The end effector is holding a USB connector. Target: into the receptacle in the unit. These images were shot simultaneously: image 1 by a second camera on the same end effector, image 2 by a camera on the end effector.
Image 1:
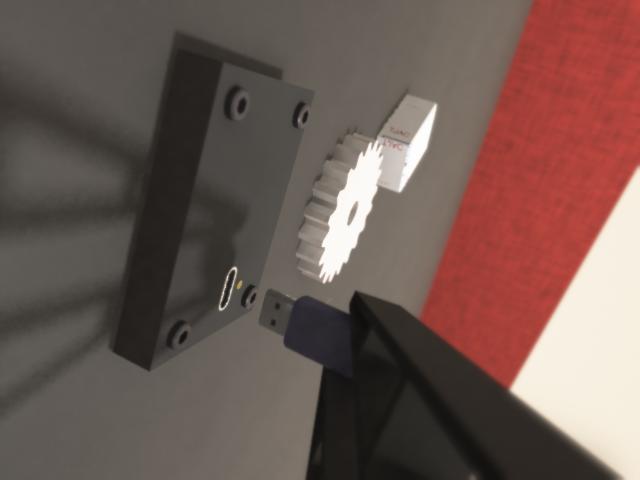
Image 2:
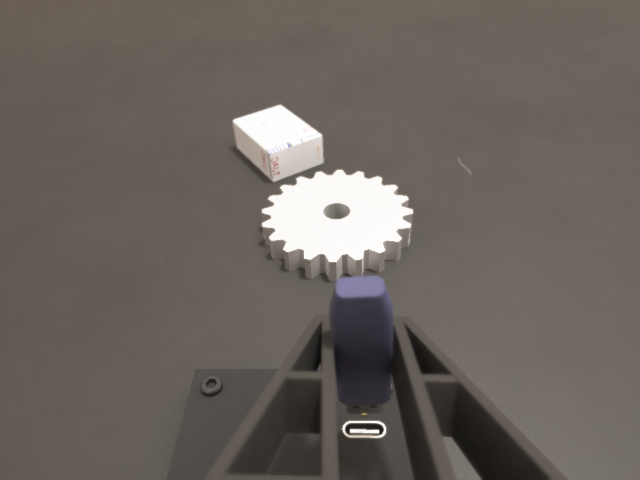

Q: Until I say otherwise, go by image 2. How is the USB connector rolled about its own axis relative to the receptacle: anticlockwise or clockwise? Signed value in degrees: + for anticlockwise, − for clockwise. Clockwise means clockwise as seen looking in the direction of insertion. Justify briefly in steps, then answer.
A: Across its tip, its midline runs from (345, 409) to (383, 408)
Matched to the receptacle, that would run from (345, 408) to (383, 408)
So it's rolled about 2° anticlockwise
Answer: 2
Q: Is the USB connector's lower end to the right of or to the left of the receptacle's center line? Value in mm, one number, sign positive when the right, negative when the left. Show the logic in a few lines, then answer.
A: Tip at (364, 408), receptacle at (364, 429)
Gap along the axis ≈ 8.9 mm
Pushed straight in, it lands at (364, 430)
Its miss has a component of 0.1 px to the right
Scale that way ≈ 4.41 px/mm
Offset = 0.1 / 4.41 = 0.0 mm
Answer: 0.0
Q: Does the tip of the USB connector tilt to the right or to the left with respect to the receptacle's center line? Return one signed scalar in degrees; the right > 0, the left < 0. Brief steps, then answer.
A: Tip at (364, 408)
30 mm back along its center line: (361, 326)
If it were straight, that would be at (366, 315)
The difference has a component of 4.2 px to the left
At about 5.67 px/mm, that's 4.2 / 5.67 = 0.7 mm
Its rear end leans asin(0.7 / 30) = 1° that way, so its tip points to the right
Answer: 1
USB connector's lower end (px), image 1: (264, 306)
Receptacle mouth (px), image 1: (227, 288)
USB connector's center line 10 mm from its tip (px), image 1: (307, 326)
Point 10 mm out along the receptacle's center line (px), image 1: (269, 308)
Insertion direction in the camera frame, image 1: [-0.89, -0.36, 0.27]
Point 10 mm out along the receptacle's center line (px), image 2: (364, 404)
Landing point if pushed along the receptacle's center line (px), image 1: (227, 289)
